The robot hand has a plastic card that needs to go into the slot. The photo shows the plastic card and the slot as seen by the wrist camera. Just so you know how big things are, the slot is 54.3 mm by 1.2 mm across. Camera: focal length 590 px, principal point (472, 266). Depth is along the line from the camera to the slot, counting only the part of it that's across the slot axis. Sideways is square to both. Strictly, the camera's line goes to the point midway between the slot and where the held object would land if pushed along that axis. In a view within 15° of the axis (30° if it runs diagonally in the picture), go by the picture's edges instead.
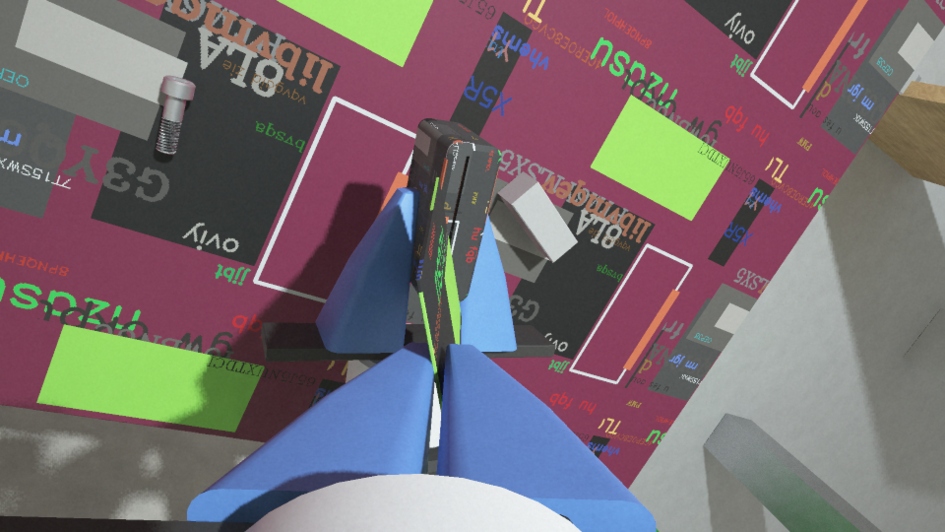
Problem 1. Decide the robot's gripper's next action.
Tilt the plastic card's tail end 14° right and 16° farther from the camera, pivoting on its tip. Roll it 20° clockwise, as seen from its tail end. Shift the plastic card 6 mm right and 2 mm closer to the camera. Then guide it straight in.
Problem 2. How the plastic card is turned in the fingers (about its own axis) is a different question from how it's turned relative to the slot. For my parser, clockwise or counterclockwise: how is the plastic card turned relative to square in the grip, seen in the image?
counterclockwise
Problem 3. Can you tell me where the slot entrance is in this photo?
(452, 228)
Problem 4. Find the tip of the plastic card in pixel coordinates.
(449, 250)
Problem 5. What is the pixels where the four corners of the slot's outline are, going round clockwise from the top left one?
(465, 158), (469, 159), (439, 290), (436, 290)
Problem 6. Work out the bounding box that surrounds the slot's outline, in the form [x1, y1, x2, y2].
[436, 158, 469, 290]
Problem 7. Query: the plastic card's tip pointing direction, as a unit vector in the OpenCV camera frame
[-0.01, -0.39, 0.92]
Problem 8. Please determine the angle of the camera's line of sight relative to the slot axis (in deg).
30°
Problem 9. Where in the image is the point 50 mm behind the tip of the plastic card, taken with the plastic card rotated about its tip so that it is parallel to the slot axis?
(506, 321)
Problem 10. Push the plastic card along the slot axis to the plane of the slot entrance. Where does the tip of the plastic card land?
(442, 241)
